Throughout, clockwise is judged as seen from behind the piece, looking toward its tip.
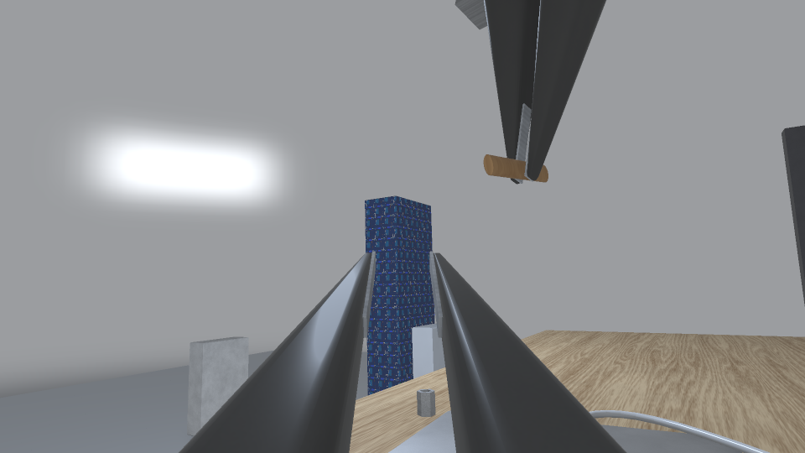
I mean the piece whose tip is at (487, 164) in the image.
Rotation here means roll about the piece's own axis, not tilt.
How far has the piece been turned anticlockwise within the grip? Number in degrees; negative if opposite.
-6
